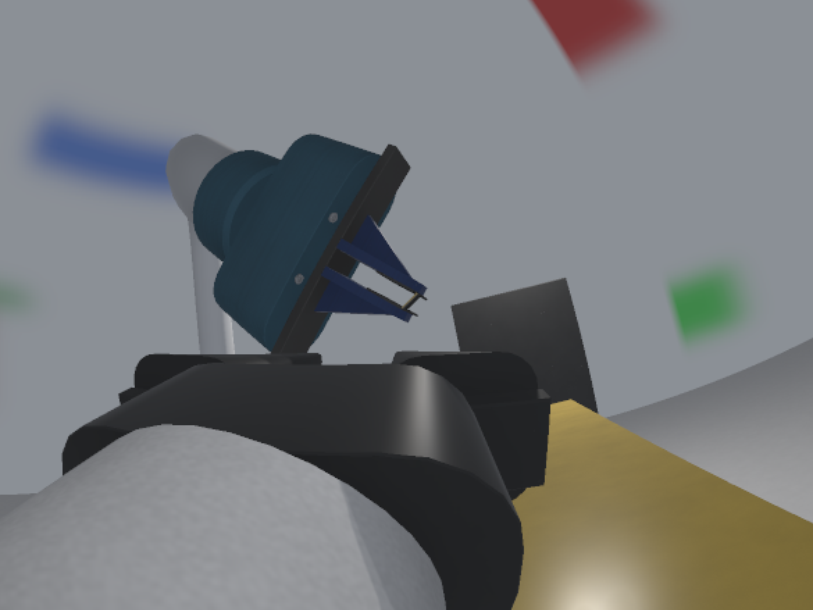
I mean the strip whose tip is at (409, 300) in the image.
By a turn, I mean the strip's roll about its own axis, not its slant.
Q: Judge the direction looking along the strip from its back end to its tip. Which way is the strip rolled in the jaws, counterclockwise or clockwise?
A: Counterclockwise

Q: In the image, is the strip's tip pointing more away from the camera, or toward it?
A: Toward
